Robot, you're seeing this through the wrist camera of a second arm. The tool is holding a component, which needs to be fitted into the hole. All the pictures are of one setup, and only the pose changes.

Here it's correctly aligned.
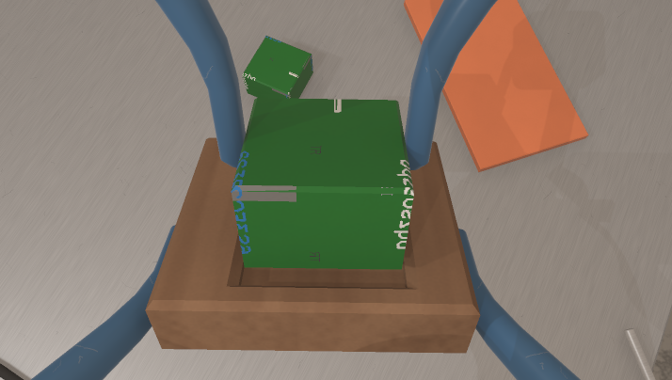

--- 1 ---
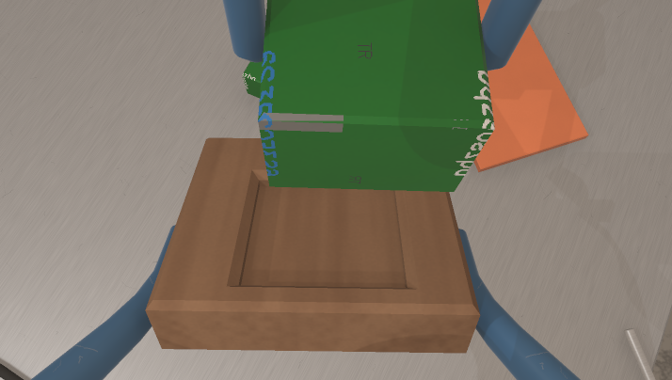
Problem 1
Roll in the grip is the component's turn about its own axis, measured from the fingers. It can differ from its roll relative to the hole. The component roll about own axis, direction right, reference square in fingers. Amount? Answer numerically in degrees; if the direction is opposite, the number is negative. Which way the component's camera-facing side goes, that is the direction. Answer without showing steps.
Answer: 0

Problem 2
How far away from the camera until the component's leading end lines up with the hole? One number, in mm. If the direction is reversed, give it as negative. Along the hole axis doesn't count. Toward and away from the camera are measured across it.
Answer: 1.3

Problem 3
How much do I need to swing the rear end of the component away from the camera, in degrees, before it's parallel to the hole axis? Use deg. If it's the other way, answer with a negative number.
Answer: 25

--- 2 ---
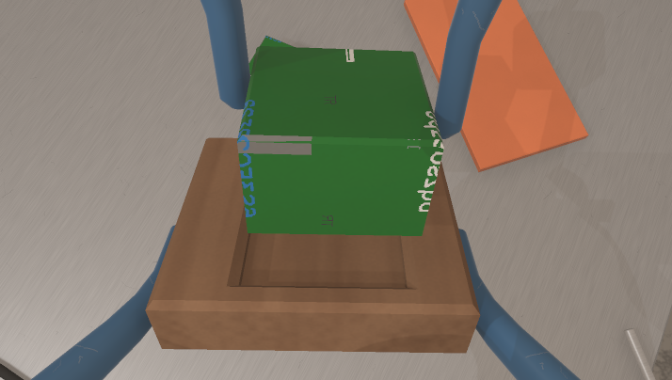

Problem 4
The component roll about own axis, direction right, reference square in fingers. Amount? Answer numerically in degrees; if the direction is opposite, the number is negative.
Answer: 15

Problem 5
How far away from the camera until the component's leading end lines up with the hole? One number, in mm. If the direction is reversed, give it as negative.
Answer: 2.2

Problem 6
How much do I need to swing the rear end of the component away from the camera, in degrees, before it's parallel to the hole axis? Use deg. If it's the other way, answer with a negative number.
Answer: 1

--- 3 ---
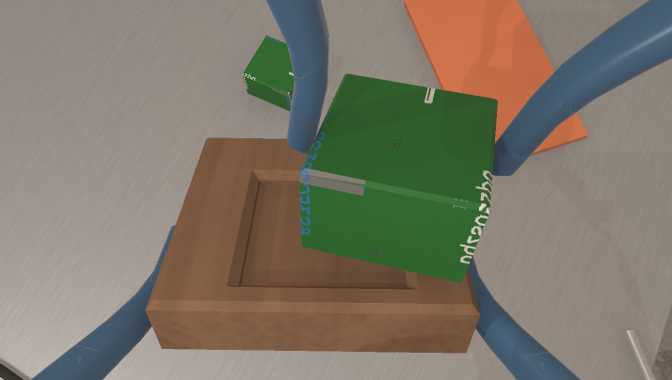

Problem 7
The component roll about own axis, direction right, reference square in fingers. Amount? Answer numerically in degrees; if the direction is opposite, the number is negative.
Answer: -16

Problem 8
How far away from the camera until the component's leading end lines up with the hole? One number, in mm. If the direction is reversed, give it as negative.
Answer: 1.1

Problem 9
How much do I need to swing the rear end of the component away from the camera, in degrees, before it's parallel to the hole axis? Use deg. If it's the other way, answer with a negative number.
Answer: 5

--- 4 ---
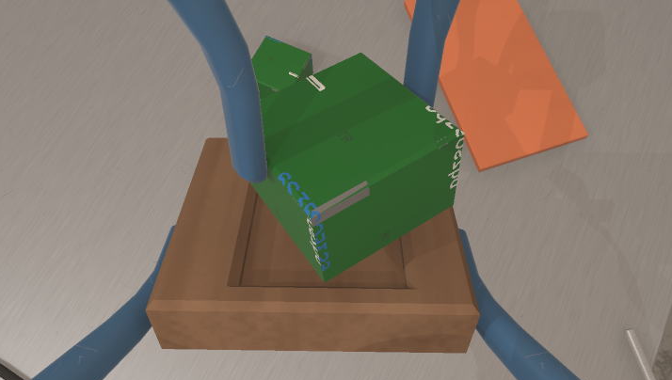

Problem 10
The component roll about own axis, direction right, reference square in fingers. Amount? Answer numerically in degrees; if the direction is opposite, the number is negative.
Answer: 0

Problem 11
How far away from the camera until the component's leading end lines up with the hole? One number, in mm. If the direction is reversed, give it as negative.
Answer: -0.5

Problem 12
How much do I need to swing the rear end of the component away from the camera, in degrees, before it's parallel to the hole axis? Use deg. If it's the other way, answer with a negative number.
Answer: 9

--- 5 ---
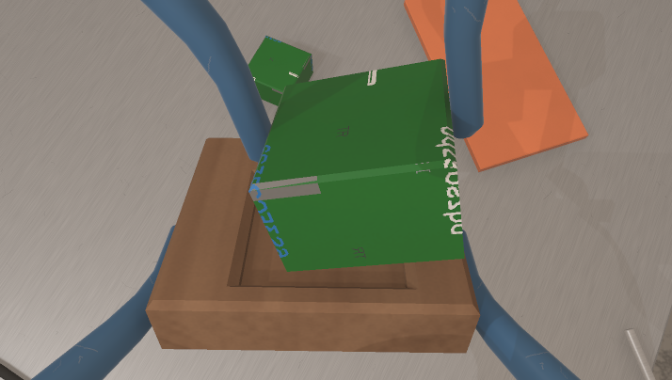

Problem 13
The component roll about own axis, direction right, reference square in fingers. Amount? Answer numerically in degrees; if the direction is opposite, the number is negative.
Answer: 0

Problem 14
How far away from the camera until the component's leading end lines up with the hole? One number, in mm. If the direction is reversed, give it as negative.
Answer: 7.7

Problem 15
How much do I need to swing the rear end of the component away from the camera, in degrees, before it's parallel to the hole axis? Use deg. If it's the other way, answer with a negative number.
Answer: 1

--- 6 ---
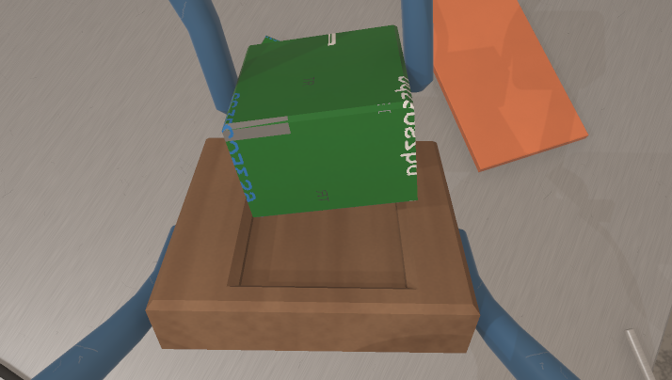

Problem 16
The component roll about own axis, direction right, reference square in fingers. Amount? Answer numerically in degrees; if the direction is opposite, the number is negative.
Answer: 0

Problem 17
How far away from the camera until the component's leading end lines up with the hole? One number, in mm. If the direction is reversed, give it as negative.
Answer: -4.6

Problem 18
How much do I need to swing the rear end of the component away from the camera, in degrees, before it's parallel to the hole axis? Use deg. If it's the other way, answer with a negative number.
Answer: 0

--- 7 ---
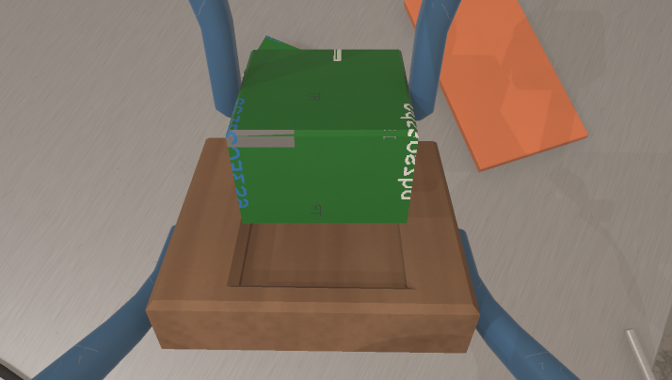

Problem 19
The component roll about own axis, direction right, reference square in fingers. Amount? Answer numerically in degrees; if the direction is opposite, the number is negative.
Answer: 0

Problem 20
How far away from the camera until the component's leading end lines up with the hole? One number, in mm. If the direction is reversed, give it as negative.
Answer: -3.4

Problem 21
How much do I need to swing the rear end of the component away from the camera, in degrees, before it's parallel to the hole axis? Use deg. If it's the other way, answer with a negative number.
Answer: 0
